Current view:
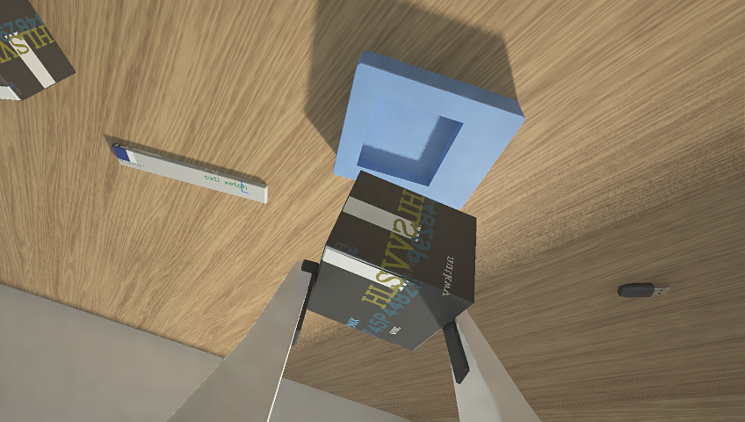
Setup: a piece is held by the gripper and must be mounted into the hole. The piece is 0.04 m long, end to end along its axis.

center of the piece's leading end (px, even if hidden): (398, 229)
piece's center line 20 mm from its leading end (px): (388, 264)
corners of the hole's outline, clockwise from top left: (377, 95), (463, 123), (428, 186), (356, 165)
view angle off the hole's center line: 34°
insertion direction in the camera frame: [0.12, -0.72, 0.68]
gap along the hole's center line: 66.8 mm
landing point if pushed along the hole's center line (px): (405, 144)
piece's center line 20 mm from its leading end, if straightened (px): (394, 266)

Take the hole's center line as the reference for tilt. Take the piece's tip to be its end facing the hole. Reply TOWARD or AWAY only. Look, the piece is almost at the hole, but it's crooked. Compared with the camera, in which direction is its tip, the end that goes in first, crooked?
AWAY

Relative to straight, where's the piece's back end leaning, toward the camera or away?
It's leaning toward the camera.

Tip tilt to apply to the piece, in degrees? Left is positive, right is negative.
+8°

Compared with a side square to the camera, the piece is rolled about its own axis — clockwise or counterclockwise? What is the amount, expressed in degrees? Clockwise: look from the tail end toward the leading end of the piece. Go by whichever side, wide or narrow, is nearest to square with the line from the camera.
10° clockwise
